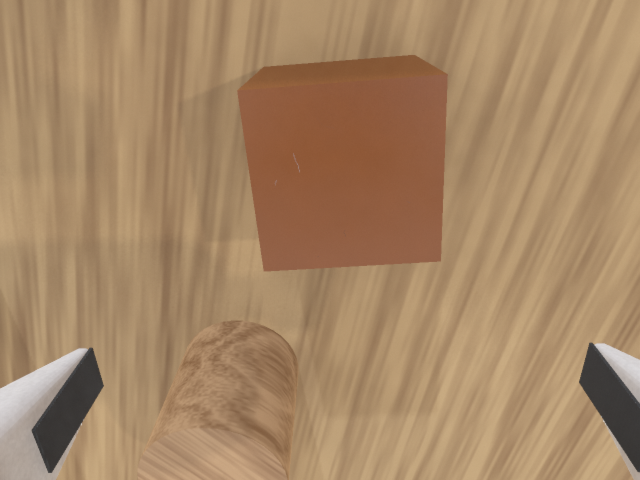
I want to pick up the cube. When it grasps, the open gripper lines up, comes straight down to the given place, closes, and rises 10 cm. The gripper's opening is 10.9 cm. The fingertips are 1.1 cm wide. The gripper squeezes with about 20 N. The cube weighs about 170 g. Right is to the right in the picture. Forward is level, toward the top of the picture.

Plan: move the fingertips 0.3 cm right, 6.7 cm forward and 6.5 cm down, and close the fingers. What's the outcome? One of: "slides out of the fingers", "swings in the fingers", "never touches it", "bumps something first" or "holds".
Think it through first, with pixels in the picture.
Open fingertips: (160, 34) and (541, 23)
Their height above the table: 4.2 cm
Way in: clear.
Between the pads: nothing. They close 0.6 cm to the side of it.
Answer: never touches it

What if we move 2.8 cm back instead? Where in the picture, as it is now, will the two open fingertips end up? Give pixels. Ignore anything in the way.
(120, 453) and (556, 451)

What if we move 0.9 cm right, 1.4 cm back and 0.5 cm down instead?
(153, 399) and (596, 396)

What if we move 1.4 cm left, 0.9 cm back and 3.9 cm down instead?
(113, 303) and (467, 298)
